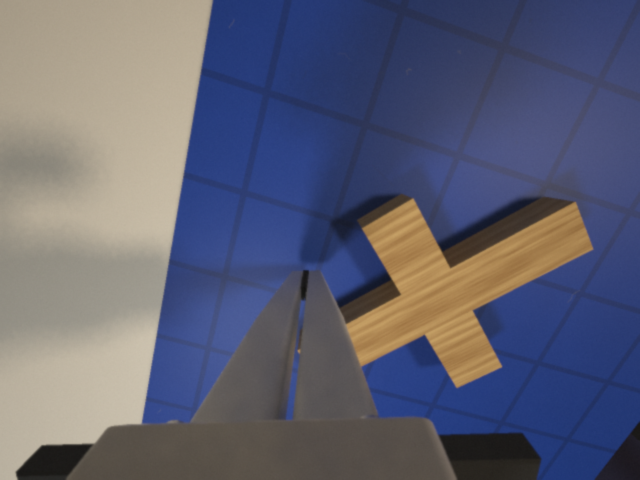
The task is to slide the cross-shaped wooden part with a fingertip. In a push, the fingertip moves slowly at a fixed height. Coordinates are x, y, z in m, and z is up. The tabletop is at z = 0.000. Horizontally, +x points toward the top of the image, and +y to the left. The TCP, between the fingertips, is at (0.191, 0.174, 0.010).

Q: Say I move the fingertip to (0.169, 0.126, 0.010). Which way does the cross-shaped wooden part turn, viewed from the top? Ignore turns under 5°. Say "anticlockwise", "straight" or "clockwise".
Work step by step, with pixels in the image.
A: The push goes from (306, 275) to (391, 312).
In the image, it goes mostly right.
The center of mass is at (430, 294).
The push's line passes below the center of mass.
Pushing right, below the center of mass, turns it counterclockwise.
Answer: anticlockwise
